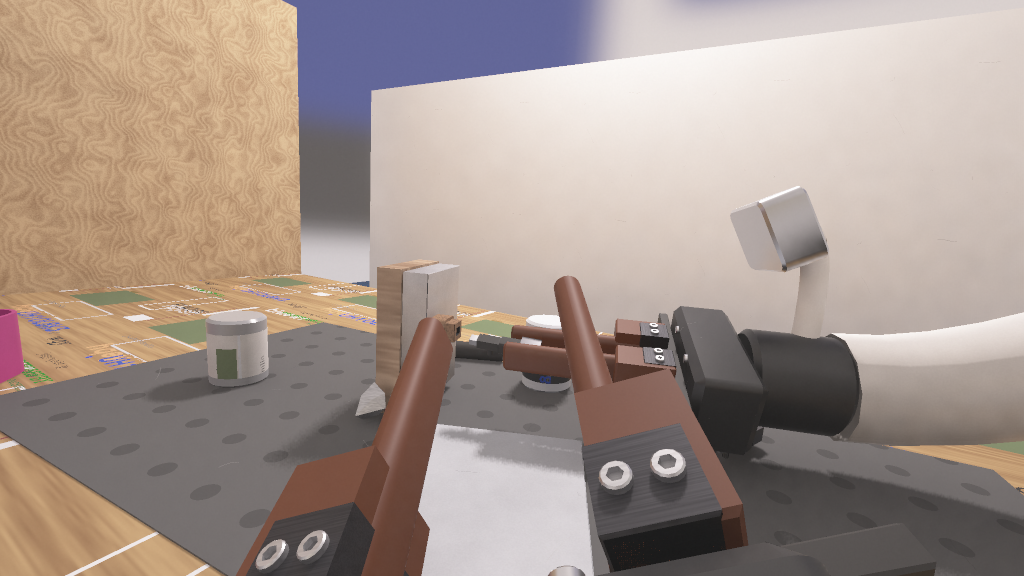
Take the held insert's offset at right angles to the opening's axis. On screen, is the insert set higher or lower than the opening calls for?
lower

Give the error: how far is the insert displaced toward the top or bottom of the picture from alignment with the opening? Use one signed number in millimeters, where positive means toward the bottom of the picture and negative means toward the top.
+4 mm

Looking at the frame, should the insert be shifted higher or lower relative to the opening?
Higher

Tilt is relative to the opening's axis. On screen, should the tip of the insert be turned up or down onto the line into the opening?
down

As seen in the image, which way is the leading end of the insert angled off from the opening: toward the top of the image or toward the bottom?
top
